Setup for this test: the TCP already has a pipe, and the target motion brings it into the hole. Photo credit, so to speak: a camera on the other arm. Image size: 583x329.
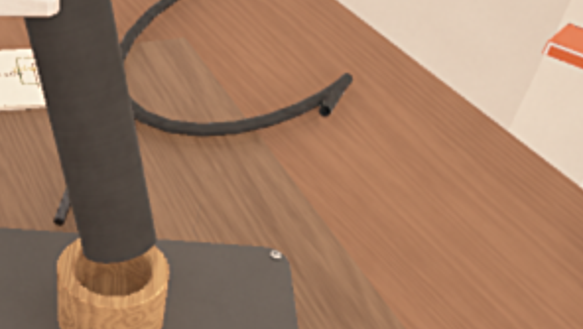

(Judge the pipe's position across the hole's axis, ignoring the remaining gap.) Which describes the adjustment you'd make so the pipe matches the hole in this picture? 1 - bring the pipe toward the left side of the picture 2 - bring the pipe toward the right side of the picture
1
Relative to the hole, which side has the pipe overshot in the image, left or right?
Right
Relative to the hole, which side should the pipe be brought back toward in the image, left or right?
Left
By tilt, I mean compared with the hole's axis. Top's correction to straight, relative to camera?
14° toward the camera.
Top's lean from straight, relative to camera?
14° away from the camera.
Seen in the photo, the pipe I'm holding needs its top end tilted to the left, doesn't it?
No
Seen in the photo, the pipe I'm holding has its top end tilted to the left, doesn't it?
Yes
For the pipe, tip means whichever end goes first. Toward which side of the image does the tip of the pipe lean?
Right
